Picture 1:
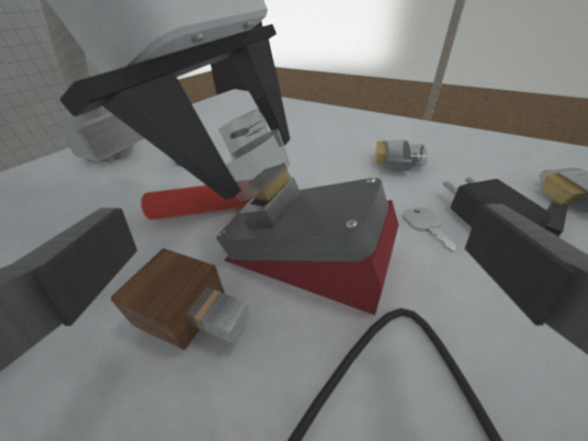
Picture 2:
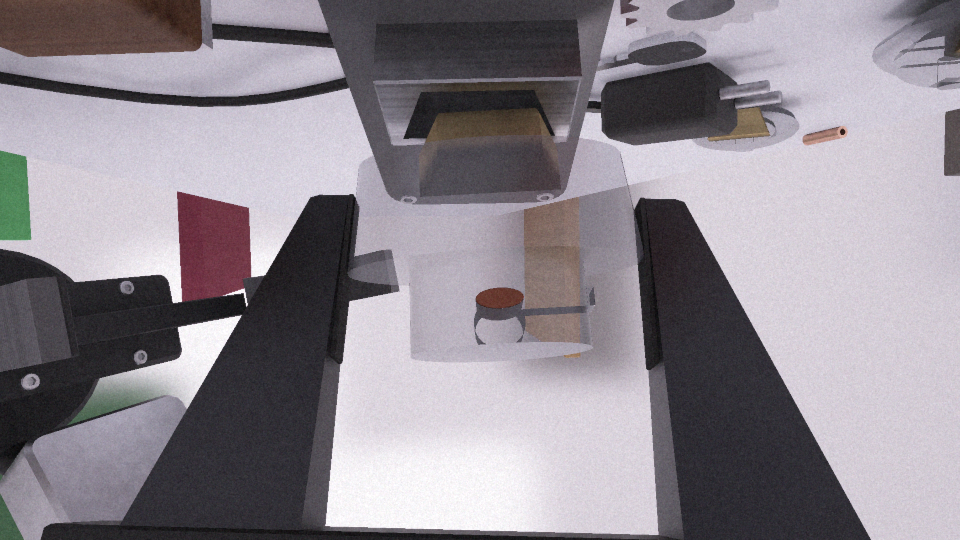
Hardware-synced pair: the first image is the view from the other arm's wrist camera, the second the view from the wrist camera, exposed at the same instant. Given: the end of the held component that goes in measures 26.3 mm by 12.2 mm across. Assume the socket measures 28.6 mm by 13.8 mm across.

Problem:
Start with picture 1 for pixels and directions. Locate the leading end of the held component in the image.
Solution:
[271, 190]
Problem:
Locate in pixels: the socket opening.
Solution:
[266, 193]
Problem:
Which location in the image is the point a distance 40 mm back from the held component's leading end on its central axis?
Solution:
[240, 119]
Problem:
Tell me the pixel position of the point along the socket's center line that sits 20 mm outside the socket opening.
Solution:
[250, 161]
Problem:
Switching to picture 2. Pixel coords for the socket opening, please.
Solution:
[478, 115]
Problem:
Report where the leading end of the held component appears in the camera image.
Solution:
[487, 128]
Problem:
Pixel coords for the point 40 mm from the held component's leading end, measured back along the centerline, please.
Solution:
[501, 347]
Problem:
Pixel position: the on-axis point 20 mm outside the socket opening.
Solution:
[479, 218]
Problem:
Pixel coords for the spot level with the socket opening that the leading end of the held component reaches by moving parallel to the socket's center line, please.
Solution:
[487, 125]
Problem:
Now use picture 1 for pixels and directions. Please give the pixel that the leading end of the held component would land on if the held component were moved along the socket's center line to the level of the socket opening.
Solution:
[272, 191]
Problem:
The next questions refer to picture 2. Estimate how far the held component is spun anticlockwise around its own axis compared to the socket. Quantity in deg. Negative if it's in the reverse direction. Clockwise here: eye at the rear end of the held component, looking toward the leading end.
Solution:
0
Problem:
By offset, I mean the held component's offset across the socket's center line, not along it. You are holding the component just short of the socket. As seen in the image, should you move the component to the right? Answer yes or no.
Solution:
No
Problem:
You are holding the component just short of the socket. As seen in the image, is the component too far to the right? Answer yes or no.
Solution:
Yes
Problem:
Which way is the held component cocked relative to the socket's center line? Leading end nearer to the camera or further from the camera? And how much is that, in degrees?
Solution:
nearer, 1°
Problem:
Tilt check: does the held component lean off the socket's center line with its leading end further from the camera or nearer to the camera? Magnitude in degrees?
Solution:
nearer, 1°
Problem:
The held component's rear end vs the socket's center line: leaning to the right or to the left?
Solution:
right
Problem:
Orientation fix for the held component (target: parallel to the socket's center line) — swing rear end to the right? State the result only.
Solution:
no
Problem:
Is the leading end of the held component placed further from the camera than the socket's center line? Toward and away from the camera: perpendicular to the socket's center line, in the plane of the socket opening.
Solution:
yes
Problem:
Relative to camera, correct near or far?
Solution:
Near
